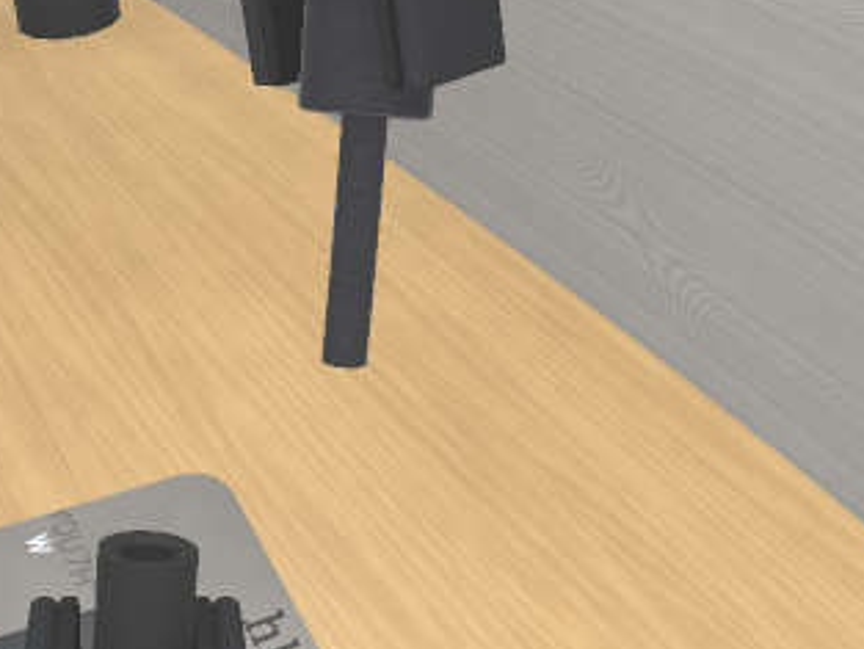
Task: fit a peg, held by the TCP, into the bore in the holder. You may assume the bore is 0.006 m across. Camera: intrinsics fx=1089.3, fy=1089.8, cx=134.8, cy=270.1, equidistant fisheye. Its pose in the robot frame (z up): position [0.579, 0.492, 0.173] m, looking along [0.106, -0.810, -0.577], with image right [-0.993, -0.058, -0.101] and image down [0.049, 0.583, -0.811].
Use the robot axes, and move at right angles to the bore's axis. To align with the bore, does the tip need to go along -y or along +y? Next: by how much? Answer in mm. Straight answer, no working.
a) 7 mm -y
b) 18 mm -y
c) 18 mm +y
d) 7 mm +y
c

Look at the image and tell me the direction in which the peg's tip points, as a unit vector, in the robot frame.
[0.13, 0.48, -0.87]

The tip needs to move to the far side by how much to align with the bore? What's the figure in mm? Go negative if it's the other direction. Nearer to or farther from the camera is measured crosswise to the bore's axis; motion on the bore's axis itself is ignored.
-23

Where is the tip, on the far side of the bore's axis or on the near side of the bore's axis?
far side

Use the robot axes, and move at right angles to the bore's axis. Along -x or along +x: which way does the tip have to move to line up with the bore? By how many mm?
+x, 20 mm

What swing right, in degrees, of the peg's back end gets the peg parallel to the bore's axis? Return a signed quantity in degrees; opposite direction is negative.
0

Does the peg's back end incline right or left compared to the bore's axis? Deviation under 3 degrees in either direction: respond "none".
none
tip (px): (343, 363)
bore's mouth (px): (148, 548)
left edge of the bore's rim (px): (119, 545)
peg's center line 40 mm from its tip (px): (370, 21)
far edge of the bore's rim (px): (151, 538)
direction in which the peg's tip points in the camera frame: [-0.06, 0.99, 0.13]
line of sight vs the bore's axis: 68 degrees
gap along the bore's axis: 16 mm
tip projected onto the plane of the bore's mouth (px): (330, 494)
